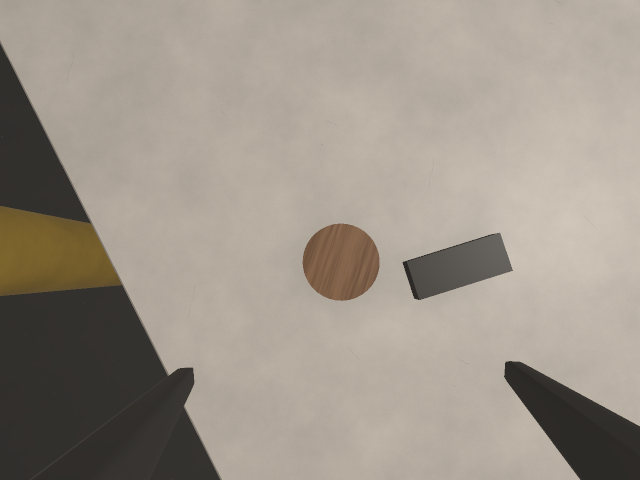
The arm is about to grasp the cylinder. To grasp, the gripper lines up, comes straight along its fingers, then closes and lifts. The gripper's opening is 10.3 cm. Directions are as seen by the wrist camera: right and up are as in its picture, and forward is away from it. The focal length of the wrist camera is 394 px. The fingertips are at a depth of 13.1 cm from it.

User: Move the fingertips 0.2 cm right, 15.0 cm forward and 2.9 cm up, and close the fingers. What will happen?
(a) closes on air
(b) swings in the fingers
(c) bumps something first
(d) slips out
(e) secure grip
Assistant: e

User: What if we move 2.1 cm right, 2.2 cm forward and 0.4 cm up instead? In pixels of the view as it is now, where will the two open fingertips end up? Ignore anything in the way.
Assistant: [267, 345] and [532, 340]
